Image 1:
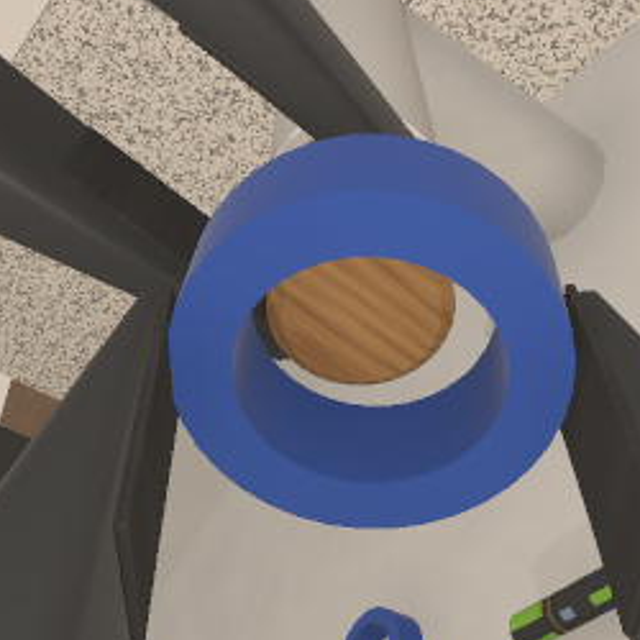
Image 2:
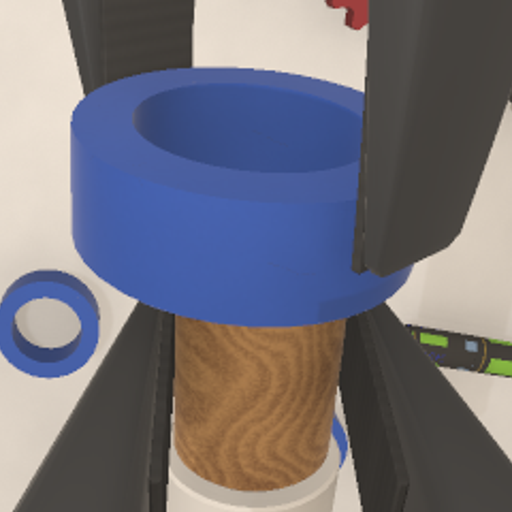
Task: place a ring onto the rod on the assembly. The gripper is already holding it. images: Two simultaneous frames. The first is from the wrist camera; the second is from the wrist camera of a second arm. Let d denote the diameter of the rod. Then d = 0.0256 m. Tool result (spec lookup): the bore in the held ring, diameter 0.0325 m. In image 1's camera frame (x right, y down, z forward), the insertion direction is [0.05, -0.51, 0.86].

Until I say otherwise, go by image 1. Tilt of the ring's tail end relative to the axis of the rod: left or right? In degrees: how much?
3.6 degrees left
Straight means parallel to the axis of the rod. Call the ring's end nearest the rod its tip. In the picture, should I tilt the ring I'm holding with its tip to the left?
Yes
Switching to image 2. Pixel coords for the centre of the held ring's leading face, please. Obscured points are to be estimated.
(244, 231)
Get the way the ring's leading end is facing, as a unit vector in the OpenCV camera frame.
[-0.05, 0.85, 0.53]
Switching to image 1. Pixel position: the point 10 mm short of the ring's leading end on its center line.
(371, 348)
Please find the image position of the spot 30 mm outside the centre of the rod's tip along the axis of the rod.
(366, 461)
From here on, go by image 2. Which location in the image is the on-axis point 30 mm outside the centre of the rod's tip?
(276, 35)
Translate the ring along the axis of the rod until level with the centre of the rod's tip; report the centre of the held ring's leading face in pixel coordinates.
(243, 243)
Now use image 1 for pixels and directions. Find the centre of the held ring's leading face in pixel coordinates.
(373, 306)
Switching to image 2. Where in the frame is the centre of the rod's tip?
(265, 242)
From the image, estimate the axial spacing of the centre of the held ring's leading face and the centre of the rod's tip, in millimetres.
2.0
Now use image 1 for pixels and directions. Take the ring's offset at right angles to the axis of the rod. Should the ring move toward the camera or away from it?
away
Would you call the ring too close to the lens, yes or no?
Yes
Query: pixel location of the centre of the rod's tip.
(361, 316)
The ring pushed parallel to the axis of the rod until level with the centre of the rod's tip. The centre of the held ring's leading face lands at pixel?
(373, 298)
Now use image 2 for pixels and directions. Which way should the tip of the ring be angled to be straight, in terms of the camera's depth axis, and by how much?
Toward the camera, 2.5°
